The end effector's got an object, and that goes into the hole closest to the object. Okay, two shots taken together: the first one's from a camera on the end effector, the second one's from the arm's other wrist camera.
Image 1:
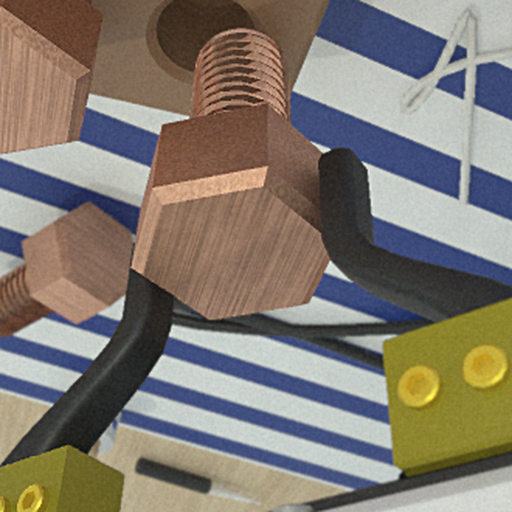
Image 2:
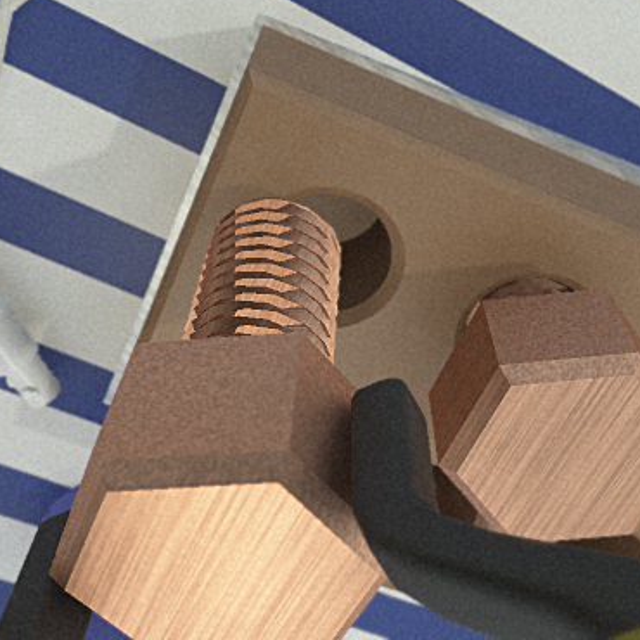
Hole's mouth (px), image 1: (205, 40)
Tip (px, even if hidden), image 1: (242, 66)
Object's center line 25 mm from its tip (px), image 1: (239, 136)
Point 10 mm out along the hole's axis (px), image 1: (202, 70)
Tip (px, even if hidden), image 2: (275, 249)
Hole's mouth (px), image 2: (325, 260)
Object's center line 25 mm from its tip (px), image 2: (257, 359)
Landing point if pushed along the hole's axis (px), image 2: (277, 236)
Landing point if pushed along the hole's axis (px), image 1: (242, 53)
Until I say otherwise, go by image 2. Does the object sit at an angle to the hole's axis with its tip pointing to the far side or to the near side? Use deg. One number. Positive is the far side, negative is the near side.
-7.3
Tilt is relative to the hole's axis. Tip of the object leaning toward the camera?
Yes
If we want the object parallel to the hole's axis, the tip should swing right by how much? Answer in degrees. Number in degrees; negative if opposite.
-0.9
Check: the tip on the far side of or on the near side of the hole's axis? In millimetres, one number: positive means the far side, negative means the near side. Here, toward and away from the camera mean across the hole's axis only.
-3
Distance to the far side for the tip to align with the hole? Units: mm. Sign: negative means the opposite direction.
+3
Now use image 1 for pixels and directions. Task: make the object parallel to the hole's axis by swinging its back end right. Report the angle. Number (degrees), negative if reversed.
-0.1
